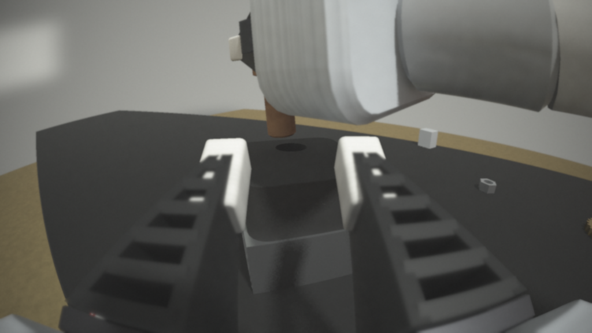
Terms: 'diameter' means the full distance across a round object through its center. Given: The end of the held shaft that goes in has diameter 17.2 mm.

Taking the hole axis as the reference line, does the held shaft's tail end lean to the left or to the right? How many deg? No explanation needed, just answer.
4° left
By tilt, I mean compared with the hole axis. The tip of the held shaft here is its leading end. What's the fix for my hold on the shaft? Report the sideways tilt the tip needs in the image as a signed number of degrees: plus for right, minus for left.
-4°
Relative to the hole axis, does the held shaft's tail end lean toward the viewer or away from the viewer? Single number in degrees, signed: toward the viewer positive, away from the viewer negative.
3
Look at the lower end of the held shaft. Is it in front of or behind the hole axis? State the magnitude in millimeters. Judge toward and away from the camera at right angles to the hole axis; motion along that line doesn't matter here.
Can't tell exactly from this view: somewhere between 12.0 mm in front and 1.0 mm in front. A closer look or another angle would help.
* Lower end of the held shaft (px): [282, 134]
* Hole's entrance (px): [291, 147]
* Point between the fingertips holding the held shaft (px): [265, 47]
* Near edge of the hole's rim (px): [291, 151]
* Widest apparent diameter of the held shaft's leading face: 24 px
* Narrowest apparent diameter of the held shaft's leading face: 6 px
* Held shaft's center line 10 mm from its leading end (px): [280, 118]
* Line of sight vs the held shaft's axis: 74°
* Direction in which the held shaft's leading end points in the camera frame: [0.07, 0.91, 0.41]
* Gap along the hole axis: 9.6 mm
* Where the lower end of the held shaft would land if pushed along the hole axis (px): [282, 149]
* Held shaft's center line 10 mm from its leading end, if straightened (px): [282, 118]
